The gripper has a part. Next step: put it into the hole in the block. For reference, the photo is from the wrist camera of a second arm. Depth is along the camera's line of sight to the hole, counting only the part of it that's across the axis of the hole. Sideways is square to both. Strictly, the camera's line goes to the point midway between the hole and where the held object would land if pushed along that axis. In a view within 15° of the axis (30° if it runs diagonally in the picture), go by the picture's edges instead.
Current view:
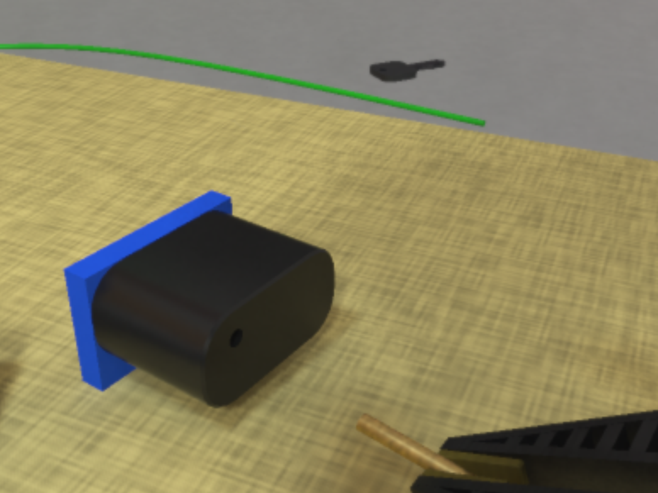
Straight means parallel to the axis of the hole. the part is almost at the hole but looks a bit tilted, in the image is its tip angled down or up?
its tip is angled up.
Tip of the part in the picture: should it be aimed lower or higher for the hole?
lower
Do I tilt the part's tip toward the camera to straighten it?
No.
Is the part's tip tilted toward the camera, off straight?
Yes.
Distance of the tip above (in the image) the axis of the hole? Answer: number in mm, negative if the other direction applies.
-4.7
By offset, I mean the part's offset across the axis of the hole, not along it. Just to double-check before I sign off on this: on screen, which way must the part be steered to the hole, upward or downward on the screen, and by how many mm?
Upward, 4.7 mm
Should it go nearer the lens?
Yes
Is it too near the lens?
No
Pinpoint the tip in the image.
(361, 421)
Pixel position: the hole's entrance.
(236, 338)
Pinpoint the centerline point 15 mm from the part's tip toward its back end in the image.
(421, 455)
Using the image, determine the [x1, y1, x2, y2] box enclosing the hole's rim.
[229, 328, 242, 347]
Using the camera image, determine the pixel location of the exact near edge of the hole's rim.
(231, 335)
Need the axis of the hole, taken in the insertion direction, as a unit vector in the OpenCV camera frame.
[-0.82, -0.28, 0.49]
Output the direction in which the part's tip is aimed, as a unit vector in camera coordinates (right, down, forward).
[-0.82, -0.37, 0.44]
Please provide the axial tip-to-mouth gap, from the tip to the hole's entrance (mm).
32.6
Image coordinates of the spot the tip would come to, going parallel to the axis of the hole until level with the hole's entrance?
(245, 365)
